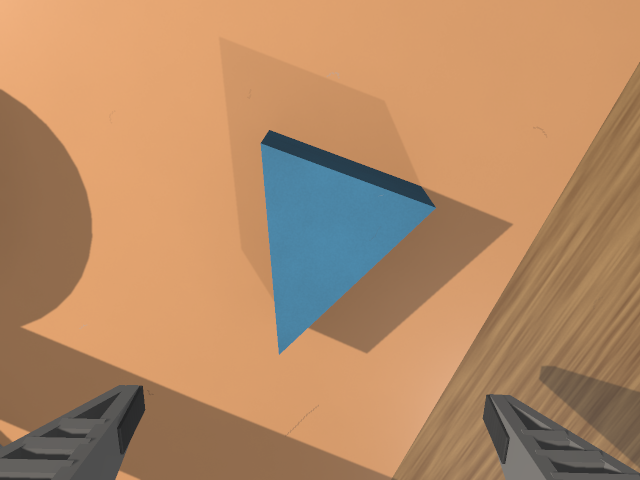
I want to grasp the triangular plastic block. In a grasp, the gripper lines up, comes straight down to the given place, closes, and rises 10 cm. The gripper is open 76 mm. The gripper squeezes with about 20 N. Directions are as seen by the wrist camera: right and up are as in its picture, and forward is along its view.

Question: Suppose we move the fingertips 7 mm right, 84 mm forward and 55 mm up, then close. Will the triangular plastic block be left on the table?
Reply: No.

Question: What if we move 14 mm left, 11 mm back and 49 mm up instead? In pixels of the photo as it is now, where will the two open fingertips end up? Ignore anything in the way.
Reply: [58, 170] and [431, 180]

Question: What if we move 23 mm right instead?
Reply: [248, 397] and [588, 406]

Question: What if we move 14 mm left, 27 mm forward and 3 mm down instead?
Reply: [125, 381] and [403, 388]

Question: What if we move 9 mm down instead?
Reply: [144, 438] and [484, 446]
